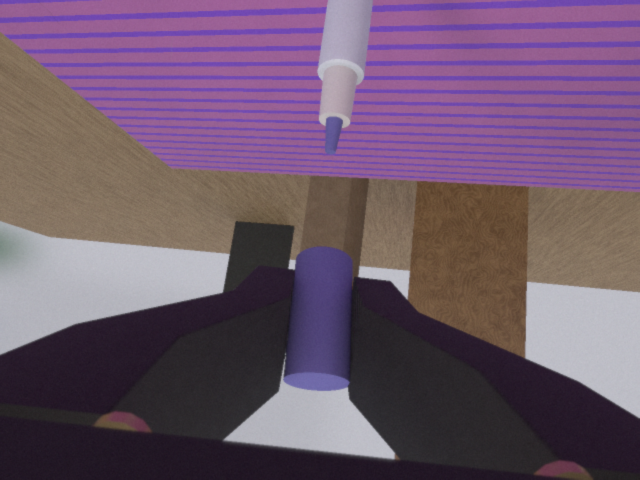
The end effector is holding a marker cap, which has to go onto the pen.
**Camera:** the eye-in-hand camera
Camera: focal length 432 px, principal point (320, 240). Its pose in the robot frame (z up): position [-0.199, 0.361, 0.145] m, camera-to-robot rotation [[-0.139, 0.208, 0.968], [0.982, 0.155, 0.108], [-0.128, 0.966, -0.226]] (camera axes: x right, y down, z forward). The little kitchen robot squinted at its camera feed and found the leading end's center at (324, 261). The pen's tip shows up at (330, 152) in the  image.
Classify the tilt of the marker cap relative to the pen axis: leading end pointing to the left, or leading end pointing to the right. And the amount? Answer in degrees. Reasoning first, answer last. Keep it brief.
Leading end at (324, 261)
30 mm back along its center line: (316, 379)
If it were straight, that would be at (308, 383)
The difference has a component of 6.9 px to the right
At about 4.37 px/mm, that's 6.9 / 4.37 = 1.6 mm
Its back end leans asin(1.6 / 30) = 3° that way, so its leading end points to the left
Answer: Left, 3°
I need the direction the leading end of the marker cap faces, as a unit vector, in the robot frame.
[0.34, -0.01, -0.94]
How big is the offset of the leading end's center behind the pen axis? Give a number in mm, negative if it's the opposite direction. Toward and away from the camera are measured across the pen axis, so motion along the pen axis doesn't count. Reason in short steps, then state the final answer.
Leading end at (324, 261), pen at (330, 152)
Gap along the axis ≈ 31.5 mm
Pushed straight on, it lands at (338, 147)
Its miss has a component of 5.2 px toward the viewer
Scale that way ≈ 1.56 px/mm
Offset = 5.2 / 1.56 = 3.3 mm
Answer: -3.3
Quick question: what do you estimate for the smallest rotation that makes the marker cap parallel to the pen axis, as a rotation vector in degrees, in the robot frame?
[1, 20, 0]
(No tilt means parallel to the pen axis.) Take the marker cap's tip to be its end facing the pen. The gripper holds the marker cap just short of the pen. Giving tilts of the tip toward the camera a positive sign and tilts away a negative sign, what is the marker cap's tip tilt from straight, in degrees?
-20°
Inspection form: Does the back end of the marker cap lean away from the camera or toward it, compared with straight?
The back end leans 20° toward the camera.
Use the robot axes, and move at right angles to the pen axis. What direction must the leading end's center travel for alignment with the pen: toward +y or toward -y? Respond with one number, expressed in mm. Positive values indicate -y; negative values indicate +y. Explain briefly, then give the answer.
Move to the right ≈ -2.2 mm, along [-0.12, 0.99, 0.00]
Move away from the viewer ≈ 3.3 mm, along [0.99, 0.12, 0.00]
y: -2.2 × 0.99 + 3.3 × 0.12 = -1.8 mm
Answer: 1.8
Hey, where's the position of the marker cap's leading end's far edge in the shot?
(322, 274)
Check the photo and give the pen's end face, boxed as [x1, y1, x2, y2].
[325, 149, 335, 154]
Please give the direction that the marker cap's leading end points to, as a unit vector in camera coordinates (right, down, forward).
[0.06, -0.84, 0.54]
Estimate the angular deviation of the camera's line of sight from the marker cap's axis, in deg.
60°
